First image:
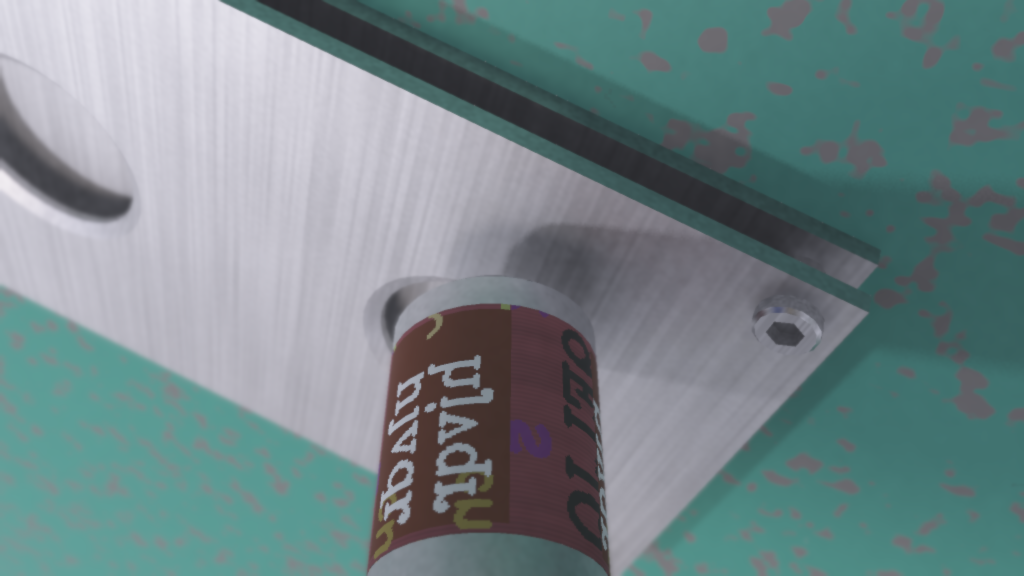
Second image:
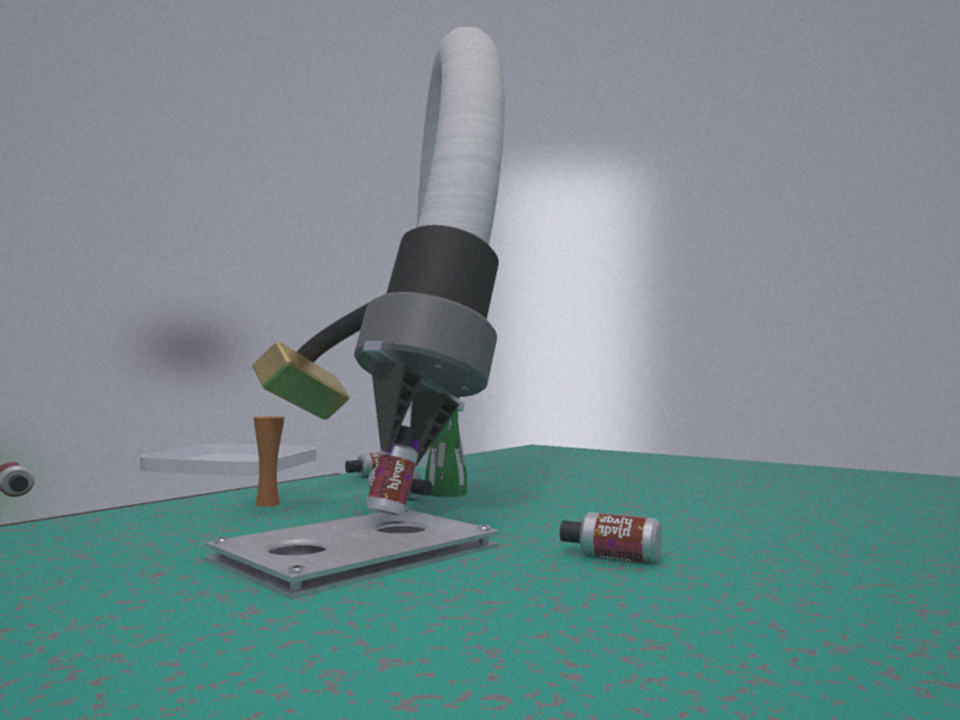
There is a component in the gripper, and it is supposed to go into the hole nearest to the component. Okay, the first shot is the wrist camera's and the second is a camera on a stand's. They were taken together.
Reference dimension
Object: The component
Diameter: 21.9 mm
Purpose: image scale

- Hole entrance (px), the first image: [471, 364]
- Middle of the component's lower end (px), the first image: [494, 329]
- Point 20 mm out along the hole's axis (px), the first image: [401, 492]
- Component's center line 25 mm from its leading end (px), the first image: [489, 538]
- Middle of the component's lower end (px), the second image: [384, 511]
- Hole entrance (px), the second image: [401, 527]
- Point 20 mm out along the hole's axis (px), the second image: [401, 490]
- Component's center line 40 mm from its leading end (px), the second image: [401, 443]
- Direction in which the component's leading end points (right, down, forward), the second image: [-0.20, 0.92, -0.33]
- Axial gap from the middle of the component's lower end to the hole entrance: 6 mm
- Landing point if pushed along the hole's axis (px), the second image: [384, 521]
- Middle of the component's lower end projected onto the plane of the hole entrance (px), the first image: [513, 294]
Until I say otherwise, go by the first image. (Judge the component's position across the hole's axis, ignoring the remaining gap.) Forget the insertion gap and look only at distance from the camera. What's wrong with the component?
Too close to the camera.
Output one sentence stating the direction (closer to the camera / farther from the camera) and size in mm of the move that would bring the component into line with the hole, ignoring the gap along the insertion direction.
Move it 17 mm farther from the camera.
